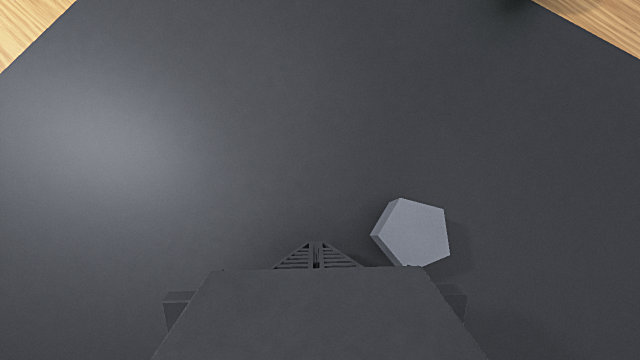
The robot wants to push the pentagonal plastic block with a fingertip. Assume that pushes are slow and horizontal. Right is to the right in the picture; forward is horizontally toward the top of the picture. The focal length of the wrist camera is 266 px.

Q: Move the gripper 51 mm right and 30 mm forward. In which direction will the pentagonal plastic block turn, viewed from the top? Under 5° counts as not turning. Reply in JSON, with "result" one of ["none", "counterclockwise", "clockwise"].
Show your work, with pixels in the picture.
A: The push goes from (315, 254) to (406, 198).
In the picture, it goes mostly right.
The center of mass is at (408, 233).
The push's line passes above the center of mass.
Pushing right, above the center of mass, turns it clockwise.
Answer: {"result": "clockwise"}

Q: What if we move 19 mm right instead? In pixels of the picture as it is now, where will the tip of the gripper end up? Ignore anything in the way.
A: (351, 254)

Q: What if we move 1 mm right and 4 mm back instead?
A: (317, 262)

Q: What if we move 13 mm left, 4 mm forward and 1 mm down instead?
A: (291, 245)

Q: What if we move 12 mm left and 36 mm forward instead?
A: (294, 187)

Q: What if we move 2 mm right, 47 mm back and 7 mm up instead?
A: (319, 356)
